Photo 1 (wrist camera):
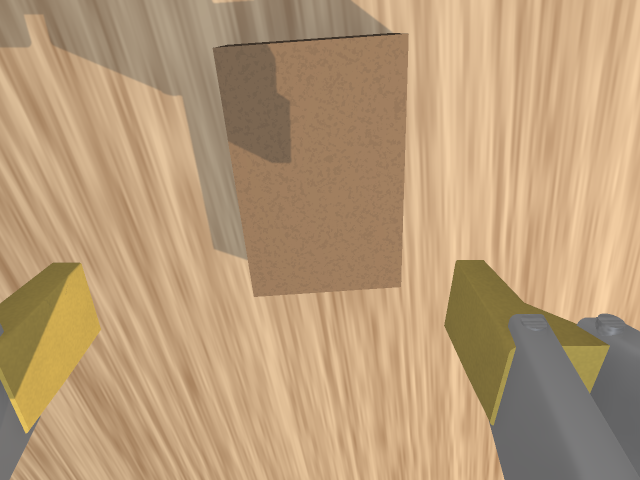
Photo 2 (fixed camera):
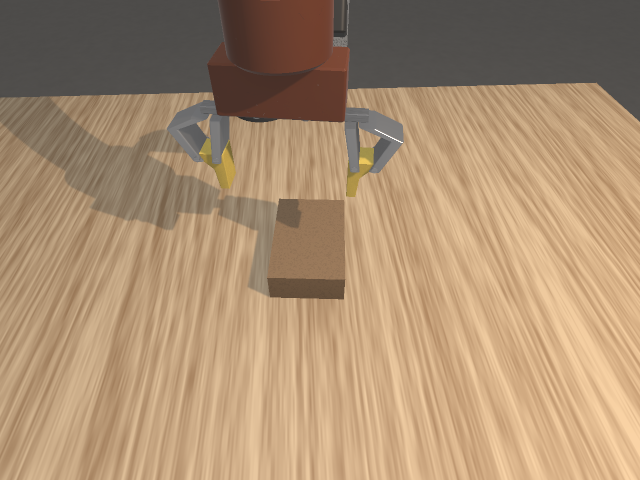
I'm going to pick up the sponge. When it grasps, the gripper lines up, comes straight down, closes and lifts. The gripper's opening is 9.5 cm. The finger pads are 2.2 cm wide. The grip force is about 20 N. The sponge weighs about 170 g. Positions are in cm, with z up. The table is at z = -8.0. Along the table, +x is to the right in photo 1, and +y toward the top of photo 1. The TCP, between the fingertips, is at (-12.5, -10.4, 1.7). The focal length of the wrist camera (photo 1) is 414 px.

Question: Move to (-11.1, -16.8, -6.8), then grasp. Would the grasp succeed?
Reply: No

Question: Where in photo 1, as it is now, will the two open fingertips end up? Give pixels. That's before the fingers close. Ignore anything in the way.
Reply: (226, 304) and (409, 302)
